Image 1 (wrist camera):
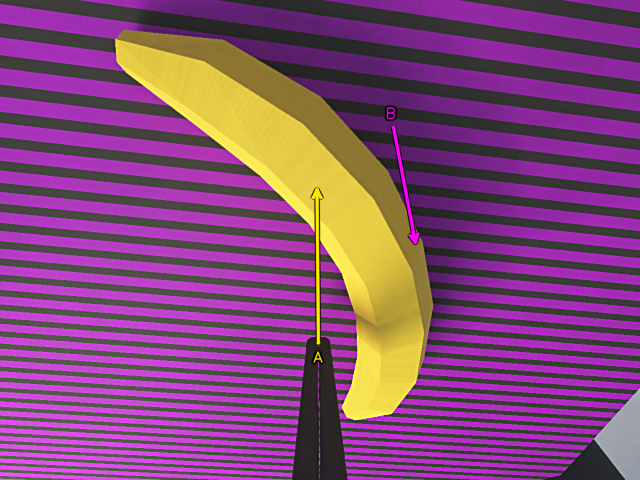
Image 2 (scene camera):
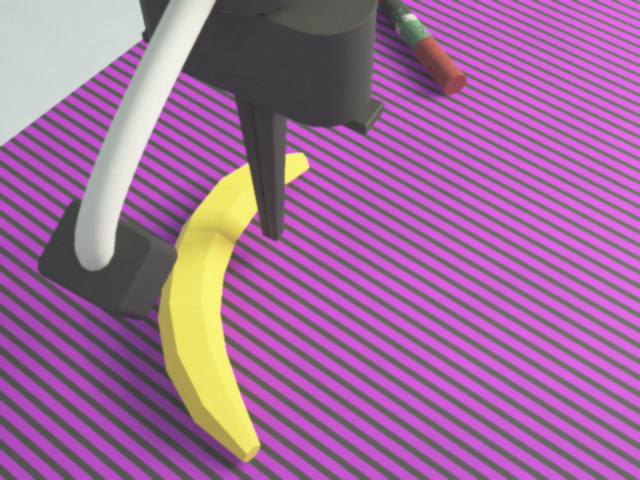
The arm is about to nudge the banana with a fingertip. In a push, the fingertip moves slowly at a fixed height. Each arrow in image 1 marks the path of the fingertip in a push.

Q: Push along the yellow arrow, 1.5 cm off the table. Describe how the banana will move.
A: It slides, and turns clockwise by about 10° (seen from above).

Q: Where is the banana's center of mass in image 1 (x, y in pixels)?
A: (352, 266)
